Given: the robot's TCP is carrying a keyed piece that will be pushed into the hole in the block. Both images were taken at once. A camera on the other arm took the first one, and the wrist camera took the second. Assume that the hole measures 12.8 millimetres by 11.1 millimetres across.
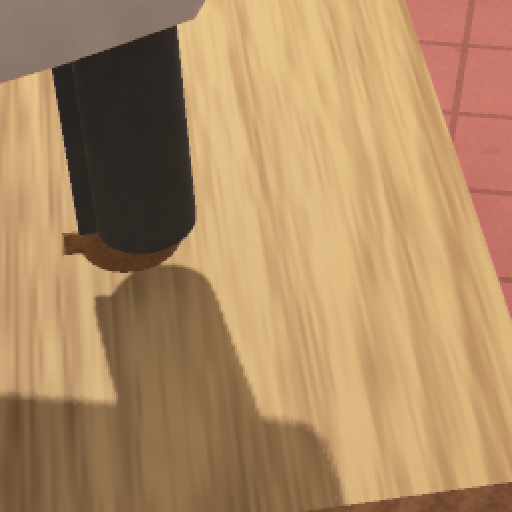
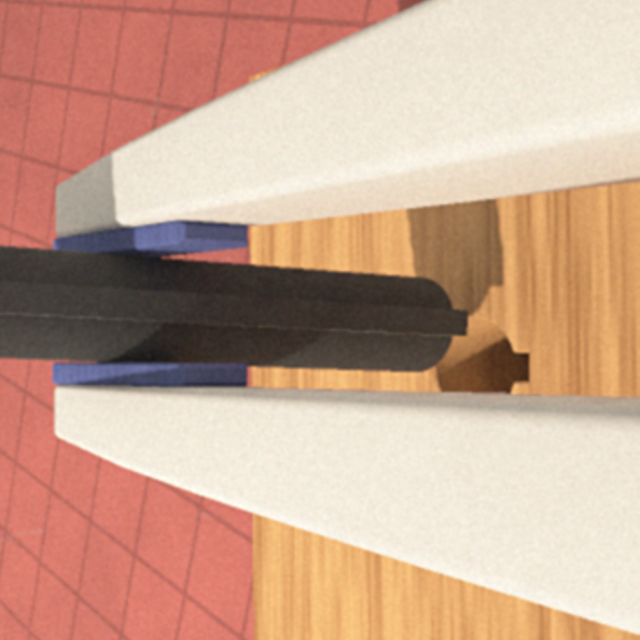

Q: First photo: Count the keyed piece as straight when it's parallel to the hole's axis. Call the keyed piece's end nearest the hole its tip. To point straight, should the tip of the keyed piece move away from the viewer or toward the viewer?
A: toward

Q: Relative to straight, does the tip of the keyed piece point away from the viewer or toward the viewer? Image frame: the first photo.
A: away

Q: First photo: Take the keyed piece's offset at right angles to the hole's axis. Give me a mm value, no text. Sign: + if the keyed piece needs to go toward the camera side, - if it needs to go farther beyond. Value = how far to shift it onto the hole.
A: -4.8

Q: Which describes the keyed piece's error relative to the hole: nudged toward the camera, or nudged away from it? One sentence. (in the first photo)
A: It's nudged toward the camera.

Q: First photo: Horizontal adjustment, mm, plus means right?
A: -1.8 mm

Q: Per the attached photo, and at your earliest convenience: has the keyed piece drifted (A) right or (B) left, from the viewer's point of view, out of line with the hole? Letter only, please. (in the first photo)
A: A

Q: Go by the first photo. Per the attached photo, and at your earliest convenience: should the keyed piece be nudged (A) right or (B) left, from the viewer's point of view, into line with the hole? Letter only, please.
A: B
